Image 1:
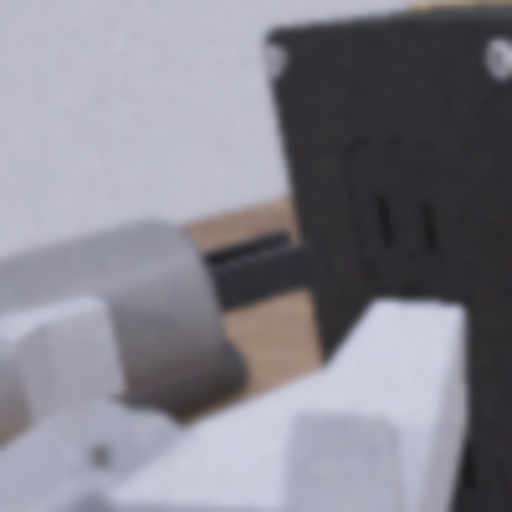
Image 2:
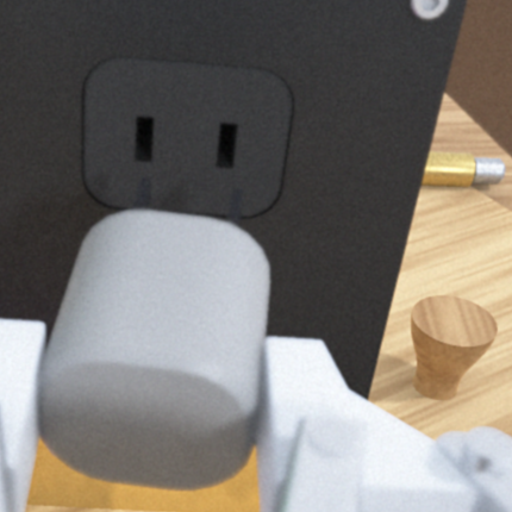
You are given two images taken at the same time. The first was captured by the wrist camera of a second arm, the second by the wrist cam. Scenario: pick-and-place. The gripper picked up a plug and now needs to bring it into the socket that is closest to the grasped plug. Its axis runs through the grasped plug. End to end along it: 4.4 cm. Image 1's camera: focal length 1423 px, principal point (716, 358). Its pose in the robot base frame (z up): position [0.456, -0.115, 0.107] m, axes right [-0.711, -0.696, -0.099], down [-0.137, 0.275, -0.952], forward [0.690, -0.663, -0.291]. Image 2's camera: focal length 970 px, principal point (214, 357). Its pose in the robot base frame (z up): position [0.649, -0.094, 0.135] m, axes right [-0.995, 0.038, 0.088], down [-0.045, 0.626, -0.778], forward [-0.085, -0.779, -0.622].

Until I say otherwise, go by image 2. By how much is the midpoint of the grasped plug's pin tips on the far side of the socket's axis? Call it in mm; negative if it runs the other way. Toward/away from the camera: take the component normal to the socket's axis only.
1
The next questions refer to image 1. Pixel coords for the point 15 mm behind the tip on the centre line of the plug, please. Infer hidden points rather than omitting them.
(209, 283)
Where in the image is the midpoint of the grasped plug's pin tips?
(310, 253)
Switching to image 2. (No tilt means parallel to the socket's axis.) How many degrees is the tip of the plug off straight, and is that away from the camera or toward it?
4°, toward the camera
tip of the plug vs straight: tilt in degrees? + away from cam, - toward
-4°
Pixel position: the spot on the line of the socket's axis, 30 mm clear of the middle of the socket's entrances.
(182, 247)
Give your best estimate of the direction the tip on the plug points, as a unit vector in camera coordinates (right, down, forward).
[0.09, -0.67, 0.74]
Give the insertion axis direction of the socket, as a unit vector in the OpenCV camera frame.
[-0.01, -0.62, 0.78]
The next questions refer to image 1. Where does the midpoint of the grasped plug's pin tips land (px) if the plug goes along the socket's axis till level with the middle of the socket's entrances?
(410, 228)
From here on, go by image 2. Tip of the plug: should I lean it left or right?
Left.
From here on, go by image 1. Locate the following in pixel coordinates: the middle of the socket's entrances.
(406, 224)
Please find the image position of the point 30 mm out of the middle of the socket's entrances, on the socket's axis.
(221, 270)
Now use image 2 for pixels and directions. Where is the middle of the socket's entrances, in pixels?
(185, 142)
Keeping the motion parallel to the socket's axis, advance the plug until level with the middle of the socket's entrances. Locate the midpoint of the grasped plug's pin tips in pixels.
(191, 146)
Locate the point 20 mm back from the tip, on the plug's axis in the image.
(172, 288)
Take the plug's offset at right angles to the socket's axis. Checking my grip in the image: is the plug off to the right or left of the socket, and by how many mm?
Right, 1 mm
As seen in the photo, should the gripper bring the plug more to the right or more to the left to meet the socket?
It should bring it more to the left.
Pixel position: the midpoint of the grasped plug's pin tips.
(190, 201)
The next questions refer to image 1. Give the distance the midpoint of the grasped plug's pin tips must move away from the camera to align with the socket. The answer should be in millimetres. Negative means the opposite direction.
1
